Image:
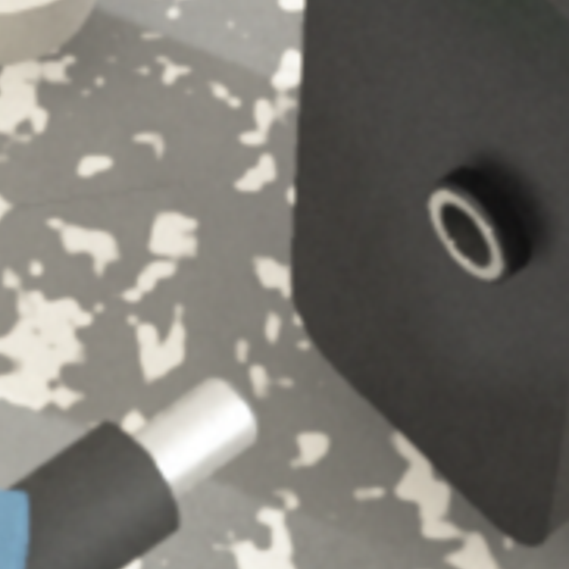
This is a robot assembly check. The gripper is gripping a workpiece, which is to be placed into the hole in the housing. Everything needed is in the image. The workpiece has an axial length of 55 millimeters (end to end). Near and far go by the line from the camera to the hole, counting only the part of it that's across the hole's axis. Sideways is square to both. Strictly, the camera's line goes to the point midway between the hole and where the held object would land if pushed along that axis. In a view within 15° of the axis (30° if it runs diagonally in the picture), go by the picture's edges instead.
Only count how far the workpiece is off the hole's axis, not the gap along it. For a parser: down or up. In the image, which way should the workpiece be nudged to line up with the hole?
up
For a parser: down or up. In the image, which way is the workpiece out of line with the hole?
down
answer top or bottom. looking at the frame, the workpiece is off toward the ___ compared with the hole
bottom
